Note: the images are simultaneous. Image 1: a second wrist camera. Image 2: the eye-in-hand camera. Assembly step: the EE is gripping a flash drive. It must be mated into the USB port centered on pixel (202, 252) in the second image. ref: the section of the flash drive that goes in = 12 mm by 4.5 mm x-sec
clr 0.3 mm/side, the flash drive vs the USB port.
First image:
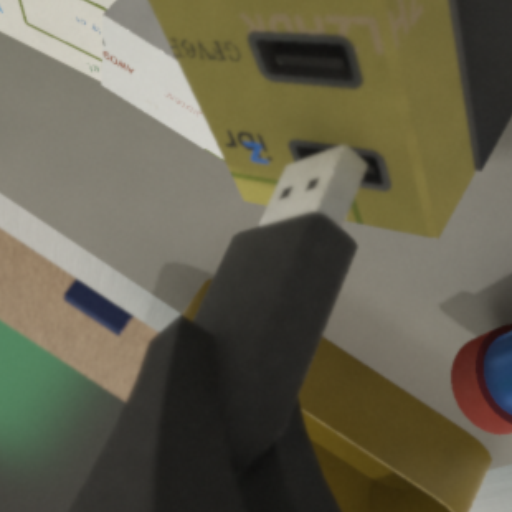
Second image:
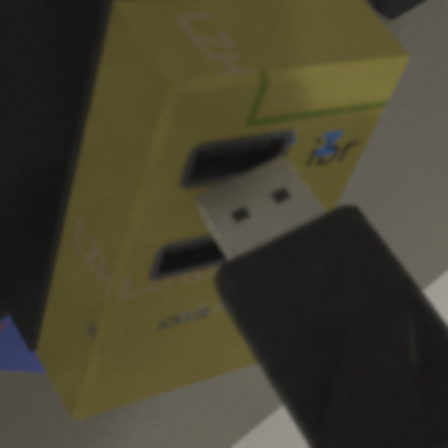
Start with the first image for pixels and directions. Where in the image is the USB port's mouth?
[303, 59]
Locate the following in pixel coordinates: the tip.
[325, 164]
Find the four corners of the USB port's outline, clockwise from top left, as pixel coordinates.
[254, 39], [344, 43], [355, 81], [267, 73]
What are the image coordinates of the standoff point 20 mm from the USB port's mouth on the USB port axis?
[217, 177]
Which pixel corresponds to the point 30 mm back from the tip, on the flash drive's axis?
[239, 362]
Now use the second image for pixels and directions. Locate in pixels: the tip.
[242, 186]
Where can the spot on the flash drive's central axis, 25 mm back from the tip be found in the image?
[343, 333]
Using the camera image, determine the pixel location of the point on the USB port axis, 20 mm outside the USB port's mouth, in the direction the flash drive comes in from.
[278, 369]
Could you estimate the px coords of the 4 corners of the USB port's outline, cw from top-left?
[164, 249], [247, 231], [237, 256], [155, 275]
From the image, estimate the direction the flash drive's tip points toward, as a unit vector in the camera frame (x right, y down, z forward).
[-0.50, -0.72, 0.48]
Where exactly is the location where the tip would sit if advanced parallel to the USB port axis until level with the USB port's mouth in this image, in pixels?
[233, 172]
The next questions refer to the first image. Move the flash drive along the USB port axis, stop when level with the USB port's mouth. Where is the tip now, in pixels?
[334, 152]
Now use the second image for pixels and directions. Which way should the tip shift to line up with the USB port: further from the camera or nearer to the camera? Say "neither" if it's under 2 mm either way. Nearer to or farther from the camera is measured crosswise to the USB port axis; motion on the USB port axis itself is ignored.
Further
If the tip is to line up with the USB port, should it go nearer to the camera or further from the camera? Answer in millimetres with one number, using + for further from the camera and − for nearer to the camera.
11.8
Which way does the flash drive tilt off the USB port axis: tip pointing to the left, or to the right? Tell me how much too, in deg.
Right, 1°
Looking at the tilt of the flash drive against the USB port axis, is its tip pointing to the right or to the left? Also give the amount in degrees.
Right, 1°
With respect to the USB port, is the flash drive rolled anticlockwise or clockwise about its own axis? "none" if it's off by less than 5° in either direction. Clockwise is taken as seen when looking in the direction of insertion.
Anticlockwise
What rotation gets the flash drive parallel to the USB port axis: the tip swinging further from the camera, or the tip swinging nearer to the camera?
Nearer
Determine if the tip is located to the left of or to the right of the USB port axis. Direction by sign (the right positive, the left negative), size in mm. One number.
8.9
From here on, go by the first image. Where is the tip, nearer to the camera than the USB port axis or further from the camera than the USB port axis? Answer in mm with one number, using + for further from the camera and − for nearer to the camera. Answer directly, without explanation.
11.1
